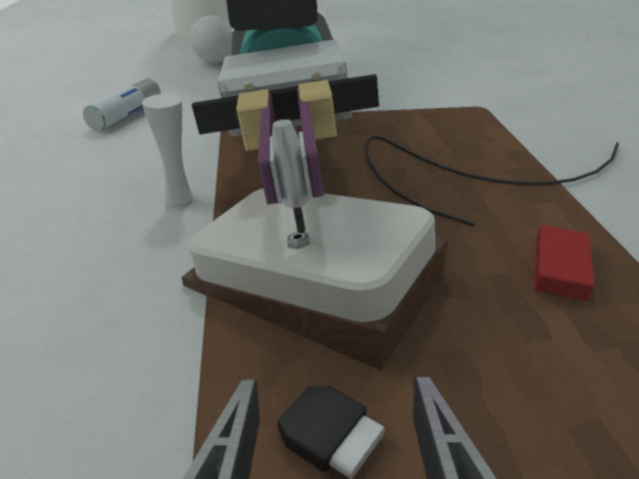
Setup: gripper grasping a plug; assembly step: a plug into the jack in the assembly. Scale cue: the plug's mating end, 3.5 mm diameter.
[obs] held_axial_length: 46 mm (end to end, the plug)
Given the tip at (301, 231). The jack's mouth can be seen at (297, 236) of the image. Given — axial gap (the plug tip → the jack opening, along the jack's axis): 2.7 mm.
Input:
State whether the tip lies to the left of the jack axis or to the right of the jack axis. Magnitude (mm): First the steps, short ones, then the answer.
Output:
Tip at (301, 231), jack at (297, 236)
Gap along the axis ≈ 2.7 mm
Pushed straight in, it lands at (302, 237)
Its miss has a component of 4.8 px to the right
Scale that way ≈ 2.45 px/mm
Offset = 4.8 / 2.45 = 2.0 mm
Final answer: 2.0 mm right

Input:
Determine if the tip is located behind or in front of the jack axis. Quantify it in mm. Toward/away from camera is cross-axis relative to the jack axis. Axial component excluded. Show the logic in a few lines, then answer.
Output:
Tip at (301, 231), jack at (297, 236)
Gap along the axis ≈ 2.7 mm
Pushed straight in, it lands at (302, 237)
Its miss has a component of 1.6 px toward the viewer
Scale that way ≈ 1.21 px/mm
Offset = 1.6 / 1.21 = 1.3 mm
Final answer: 1.3 mm in front

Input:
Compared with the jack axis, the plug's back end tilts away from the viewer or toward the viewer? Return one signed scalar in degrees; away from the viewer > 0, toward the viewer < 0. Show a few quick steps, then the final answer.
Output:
If it were straight, the plug would be seen about 61° from end-on
It's seen about 59° from end-on
Its back end leans 61 - 59 = 2° toward the viewer, so its tip points away from the viewer
Final answer: -2

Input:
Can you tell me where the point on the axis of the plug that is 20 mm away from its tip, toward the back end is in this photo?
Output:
(293, 188)

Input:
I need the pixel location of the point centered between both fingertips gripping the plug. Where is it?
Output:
(291, 180)

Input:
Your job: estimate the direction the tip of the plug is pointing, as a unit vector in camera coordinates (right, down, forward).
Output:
[0.13, 0.83, 0.54]

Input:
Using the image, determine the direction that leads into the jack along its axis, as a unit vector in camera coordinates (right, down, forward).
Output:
[0.14, 0.85, 0.50]

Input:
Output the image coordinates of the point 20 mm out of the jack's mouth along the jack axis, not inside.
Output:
(289, 192)

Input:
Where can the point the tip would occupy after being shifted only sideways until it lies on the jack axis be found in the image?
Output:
(296, 231)
